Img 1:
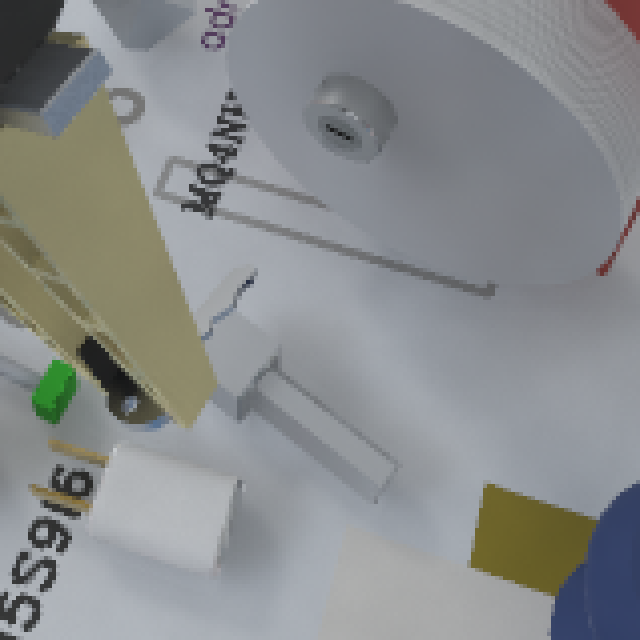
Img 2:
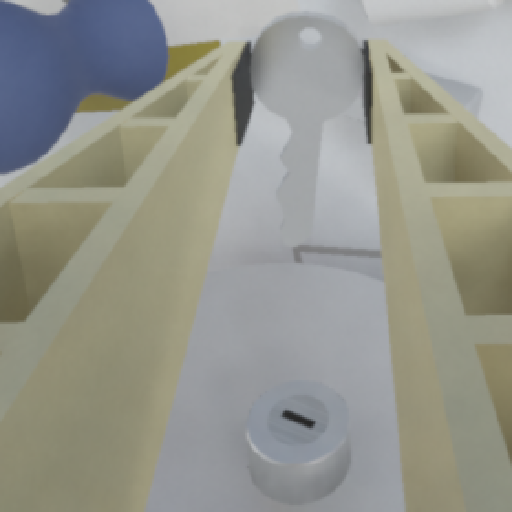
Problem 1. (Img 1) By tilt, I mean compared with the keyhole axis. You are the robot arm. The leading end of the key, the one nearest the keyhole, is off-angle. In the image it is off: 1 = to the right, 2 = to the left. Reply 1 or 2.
1

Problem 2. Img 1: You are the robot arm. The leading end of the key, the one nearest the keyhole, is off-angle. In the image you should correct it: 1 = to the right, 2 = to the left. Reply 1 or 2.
2

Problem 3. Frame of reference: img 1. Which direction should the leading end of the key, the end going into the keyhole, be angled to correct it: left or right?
left

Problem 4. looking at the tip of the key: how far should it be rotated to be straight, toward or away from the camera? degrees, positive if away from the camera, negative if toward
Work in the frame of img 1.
+2°

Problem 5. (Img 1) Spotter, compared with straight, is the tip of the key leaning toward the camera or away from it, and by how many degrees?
Toward the camera, 2°

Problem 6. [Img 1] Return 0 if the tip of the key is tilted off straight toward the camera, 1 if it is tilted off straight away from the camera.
0

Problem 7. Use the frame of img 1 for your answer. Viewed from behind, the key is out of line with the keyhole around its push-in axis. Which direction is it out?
Counterclockwise

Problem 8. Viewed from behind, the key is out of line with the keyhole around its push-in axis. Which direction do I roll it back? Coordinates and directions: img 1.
Clockwise

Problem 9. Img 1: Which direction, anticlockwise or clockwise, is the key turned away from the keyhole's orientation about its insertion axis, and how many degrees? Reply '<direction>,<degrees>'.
anticlockwise,27
